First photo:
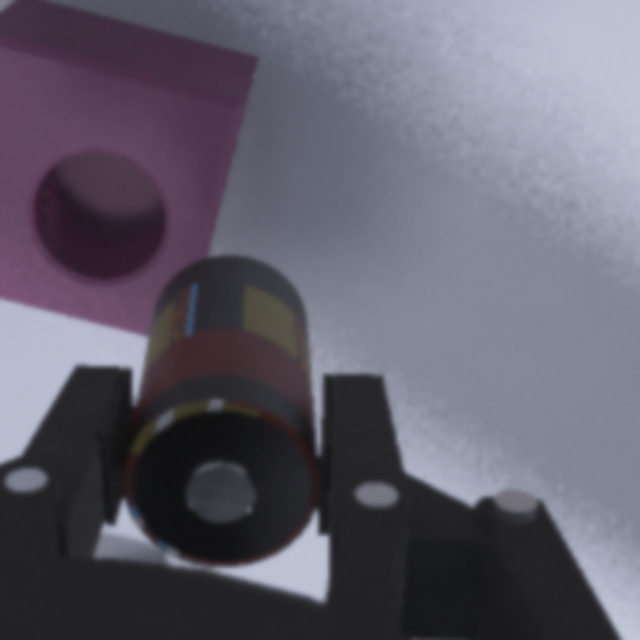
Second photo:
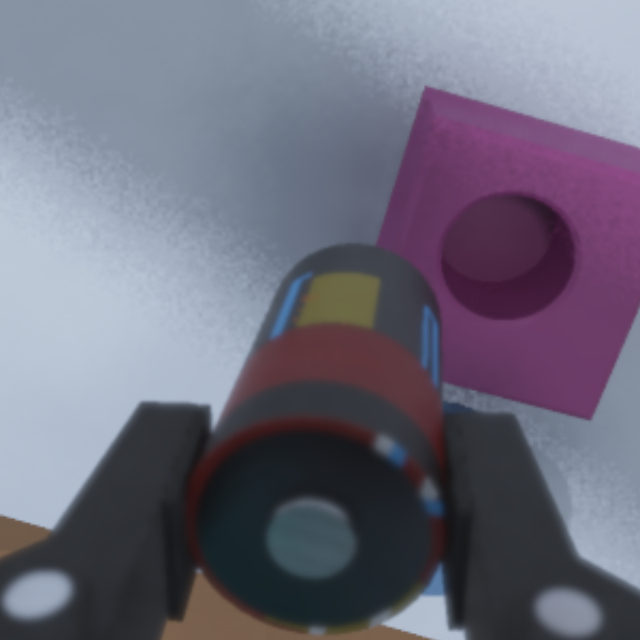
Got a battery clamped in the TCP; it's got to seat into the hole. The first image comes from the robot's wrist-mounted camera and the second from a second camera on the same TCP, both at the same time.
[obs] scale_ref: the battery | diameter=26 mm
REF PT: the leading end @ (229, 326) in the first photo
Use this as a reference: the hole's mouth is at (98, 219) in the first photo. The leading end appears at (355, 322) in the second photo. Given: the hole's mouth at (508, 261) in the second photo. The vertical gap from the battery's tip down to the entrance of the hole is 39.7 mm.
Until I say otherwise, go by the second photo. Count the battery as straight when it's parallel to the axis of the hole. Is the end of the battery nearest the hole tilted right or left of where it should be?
right
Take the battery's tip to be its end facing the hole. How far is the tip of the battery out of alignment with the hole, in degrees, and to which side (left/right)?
3.6 degrees, right
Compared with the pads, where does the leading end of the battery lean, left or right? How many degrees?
3.6 degrees right
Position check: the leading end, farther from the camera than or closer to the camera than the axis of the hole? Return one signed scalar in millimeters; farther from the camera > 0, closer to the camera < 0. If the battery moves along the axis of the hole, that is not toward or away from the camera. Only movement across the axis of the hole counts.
-10.3
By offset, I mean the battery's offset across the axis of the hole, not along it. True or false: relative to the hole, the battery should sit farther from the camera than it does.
True
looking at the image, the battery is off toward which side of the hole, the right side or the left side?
the left side
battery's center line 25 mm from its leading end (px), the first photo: (225, 397)
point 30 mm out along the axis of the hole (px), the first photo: (67, 278)
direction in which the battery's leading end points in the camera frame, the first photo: [0.03, -0.46, 0.89]
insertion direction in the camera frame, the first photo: [0.10, -0.46, 0.88]
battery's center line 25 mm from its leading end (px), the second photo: (338, 405)
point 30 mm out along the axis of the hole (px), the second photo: (535, 324)
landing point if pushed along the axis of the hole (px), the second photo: (360, 238)
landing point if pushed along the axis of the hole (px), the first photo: (247, 240)
